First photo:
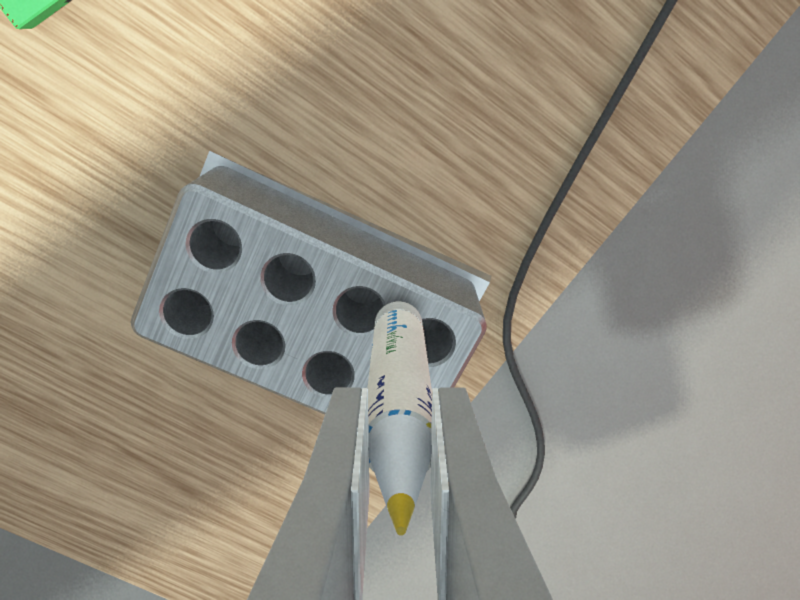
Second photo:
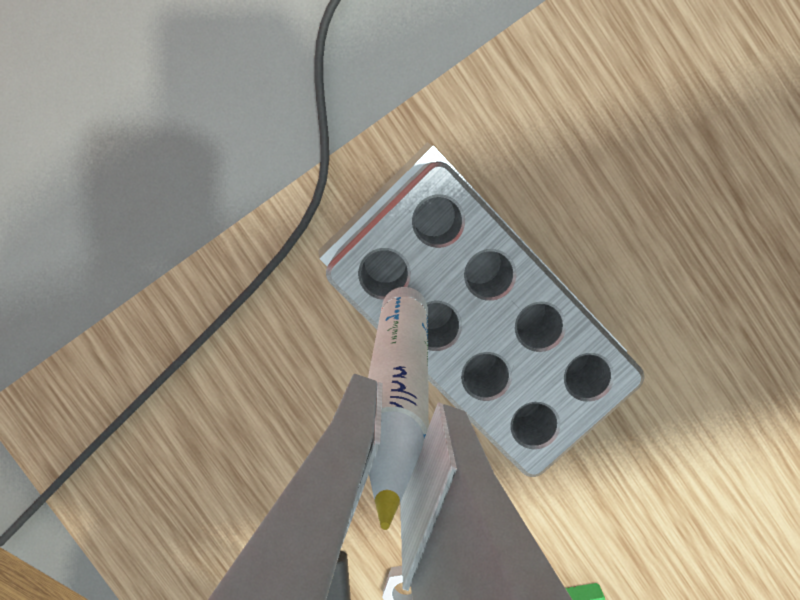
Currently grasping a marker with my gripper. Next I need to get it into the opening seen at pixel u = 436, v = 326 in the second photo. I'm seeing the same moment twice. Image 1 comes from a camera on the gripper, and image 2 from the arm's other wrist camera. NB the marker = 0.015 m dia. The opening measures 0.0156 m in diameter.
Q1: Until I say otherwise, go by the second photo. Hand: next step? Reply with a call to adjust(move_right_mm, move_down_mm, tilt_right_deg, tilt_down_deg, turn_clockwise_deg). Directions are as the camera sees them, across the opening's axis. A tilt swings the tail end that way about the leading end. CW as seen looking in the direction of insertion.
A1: adjust(10.7, 6.9, 3, -6, 0)
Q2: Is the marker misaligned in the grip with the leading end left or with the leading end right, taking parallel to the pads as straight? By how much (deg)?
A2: 0°
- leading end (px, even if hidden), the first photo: (398,323)
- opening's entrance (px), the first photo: (359,311)
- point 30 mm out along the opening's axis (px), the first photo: (353,349)
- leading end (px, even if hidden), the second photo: (404,307)
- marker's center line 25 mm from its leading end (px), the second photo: (402,333)
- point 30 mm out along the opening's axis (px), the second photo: (442,349)
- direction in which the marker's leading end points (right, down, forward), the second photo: [0.03, -0.29, 0.96]
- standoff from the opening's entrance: 3.2 mm
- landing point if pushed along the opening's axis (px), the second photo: (404,306)
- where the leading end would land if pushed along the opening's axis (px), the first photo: (398,320)
